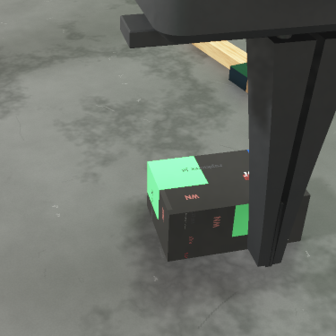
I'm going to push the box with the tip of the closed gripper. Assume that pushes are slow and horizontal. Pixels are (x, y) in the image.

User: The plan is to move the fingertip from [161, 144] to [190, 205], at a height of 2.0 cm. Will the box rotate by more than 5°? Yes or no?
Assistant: Yes
